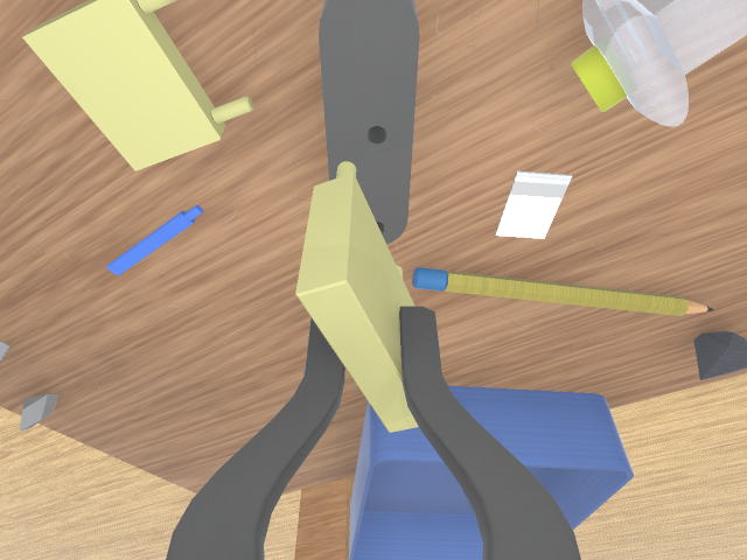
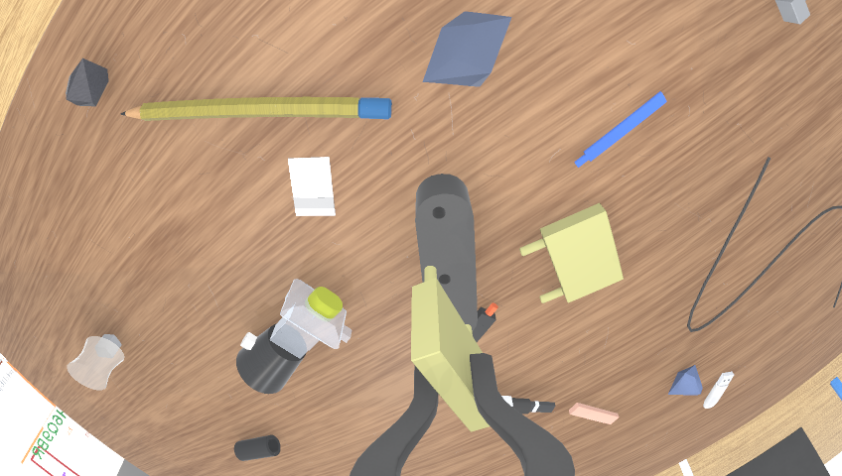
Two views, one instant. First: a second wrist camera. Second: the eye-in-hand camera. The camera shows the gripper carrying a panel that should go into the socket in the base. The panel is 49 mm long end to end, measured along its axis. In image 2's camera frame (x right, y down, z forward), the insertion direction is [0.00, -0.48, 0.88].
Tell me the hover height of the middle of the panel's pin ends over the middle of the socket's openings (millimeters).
29 mm

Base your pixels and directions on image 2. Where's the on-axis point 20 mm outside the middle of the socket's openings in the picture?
[443, 272]

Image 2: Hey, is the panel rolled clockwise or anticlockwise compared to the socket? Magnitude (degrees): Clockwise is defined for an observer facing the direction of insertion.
anticlockwise, 20.8°

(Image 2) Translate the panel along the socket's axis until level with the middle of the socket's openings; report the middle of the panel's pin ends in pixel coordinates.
[445, 261]

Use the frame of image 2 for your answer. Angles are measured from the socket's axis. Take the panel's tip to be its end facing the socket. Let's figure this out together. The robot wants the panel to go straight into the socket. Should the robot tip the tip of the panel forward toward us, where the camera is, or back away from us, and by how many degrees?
Back away from us, 3.2 degrees.

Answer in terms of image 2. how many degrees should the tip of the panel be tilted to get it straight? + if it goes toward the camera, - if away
-3.2°

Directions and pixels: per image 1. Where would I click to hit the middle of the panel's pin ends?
[372, 223]

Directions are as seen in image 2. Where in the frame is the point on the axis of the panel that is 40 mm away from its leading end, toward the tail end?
[455, 376]

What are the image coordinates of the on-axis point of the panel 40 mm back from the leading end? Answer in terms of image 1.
[371, 335]

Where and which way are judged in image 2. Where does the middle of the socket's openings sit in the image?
[441, 247]

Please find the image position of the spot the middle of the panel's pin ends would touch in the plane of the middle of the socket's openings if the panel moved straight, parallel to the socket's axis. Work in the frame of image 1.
[372, 164]

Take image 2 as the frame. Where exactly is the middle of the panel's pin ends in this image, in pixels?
[449, 300]

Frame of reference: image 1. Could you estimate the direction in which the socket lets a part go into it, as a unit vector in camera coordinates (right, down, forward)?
[0.00, -0.72, 0.70]

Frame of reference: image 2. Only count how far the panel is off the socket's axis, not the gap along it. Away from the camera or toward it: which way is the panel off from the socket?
away

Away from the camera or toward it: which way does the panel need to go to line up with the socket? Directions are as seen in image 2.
toward

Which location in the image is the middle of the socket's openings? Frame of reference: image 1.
[376, 185]

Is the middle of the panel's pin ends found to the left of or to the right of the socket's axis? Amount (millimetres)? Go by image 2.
right, 1 mm

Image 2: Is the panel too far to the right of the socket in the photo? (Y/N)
Y

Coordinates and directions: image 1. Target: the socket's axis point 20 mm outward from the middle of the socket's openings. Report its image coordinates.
[377, 225]

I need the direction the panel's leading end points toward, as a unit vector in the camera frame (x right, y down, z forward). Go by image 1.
[0.00, -0.68, 0.74]

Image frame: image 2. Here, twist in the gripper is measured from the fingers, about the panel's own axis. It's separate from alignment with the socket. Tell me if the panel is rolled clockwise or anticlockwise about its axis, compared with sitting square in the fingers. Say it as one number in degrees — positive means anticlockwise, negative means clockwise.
20.8
